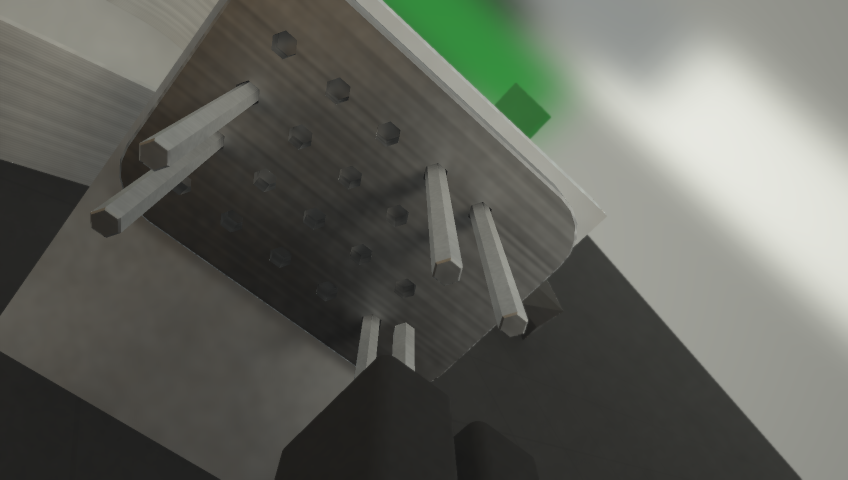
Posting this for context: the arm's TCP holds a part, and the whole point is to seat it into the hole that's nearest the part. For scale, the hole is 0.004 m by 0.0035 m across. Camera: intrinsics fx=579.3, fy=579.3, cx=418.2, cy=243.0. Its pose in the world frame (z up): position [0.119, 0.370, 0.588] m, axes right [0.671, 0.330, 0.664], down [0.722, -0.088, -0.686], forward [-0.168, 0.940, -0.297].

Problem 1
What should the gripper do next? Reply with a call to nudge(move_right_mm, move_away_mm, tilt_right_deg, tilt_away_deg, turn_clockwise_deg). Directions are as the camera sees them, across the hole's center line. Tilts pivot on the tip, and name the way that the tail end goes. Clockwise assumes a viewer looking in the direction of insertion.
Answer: nudge(0.1, -0.1, 0, 0, 0)
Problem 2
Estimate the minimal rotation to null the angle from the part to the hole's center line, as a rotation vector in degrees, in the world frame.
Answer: [0, 0, 0]
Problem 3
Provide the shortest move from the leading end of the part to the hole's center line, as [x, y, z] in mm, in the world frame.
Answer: [0.0, 0.0, 0.1]
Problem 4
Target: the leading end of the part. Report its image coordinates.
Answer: (403, 331)
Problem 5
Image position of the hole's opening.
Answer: (405, 288)
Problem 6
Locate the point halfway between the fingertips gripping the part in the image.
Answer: (409, 455)
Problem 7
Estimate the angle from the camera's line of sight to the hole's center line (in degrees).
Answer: 28
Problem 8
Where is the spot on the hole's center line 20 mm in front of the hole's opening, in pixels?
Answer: (403, 357)
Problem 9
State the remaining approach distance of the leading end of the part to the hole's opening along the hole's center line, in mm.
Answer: 13 mm
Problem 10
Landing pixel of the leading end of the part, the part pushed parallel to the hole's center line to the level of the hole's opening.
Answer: (404, 289)
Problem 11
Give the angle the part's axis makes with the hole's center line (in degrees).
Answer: 0
